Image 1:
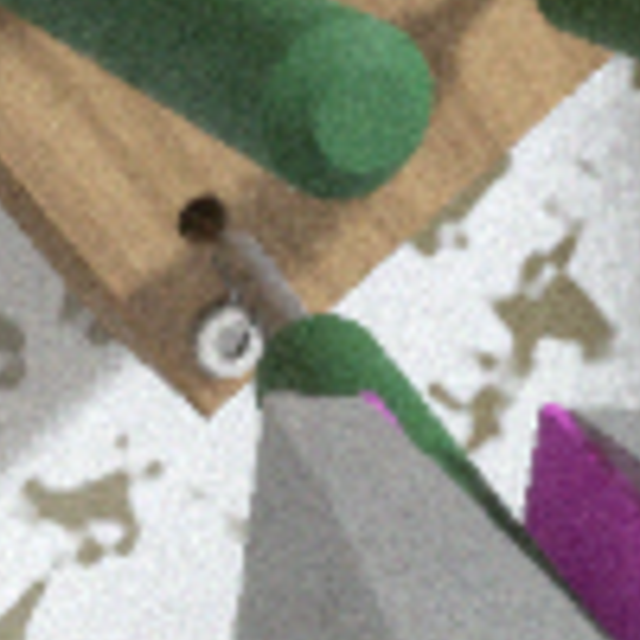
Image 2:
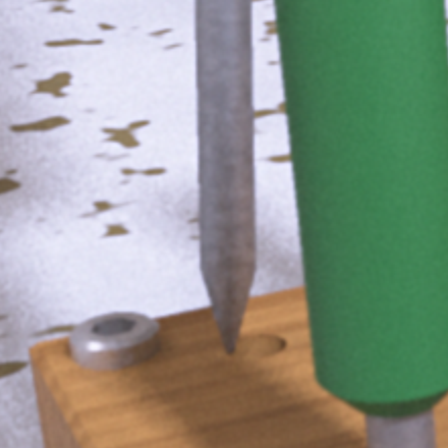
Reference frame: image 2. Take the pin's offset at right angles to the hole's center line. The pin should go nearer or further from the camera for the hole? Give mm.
Further, 0.9 mm.
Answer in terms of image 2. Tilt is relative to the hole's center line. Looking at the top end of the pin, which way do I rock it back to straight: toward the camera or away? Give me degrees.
Toward the camera, 11°
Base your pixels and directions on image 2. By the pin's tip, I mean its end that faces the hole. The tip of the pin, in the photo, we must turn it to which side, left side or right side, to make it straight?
right
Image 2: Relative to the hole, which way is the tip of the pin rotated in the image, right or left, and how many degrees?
Left, 6 degrees
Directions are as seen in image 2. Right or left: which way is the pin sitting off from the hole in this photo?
left
